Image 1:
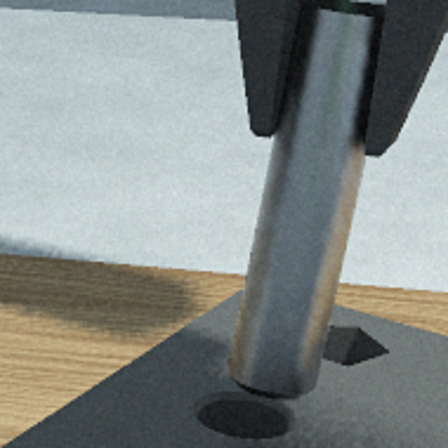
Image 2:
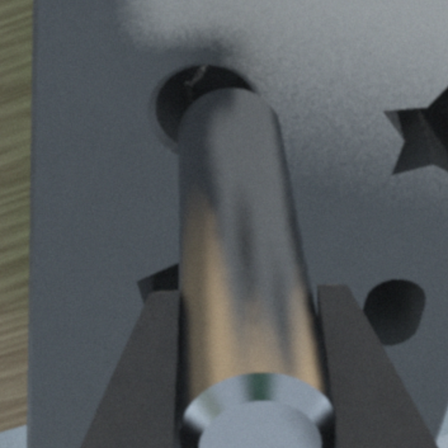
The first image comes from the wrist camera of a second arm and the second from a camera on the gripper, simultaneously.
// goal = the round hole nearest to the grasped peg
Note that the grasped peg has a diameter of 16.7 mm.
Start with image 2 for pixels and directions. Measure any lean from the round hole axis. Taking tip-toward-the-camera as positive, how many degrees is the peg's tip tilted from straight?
-7 degrees
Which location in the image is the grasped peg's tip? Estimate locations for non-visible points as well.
[229, 130]
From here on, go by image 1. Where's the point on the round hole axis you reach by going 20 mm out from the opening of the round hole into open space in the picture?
[256, 320]
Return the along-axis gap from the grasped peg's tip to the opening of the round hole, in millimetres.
7
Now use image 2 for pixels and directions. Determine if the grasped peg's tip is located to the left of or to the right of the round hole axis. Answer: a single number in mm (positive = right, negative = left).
4
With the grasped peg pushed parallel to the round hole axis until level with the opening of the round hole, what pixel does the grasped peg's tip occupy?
[228, 108]
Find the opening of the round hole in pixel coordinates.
[206, 113]
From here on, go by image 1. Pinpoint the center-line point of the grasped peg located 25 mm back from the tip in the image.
[295, 263]
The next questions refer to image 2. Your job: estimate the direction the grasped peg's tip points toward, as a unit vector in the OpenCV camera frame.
[-0.04, -0.47, 0.88]
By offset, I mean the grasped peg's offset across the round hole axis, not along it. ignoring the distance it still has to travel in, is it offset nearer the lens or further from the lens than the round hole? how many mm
nearer the lens, 1 mm
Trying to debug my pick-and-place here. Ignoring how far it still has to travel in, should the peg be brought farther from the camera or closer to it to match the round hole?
Farther
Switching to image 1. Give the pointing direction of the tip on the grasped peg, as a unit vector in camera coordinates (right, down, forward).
[-0.10, 0.93, 0.36]
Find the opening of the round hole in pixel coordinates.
[244, 414]
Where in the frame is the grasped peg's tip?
[269, 387]
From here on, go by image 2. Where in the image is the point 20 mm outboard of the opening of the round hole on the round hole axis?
[205, 182]
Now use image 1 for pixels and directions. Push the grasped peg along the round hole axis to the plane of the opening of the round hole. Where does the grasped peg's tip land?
[264, 417]
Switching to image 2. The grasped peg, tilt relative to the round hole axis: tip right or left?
left
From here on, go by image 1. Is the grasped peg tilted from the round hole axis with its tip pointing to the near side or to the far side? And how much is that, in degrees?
6 deg to the near side
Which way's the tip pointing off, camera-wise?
Toward the camera.
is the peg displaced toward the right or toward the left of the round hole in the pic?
toward the right
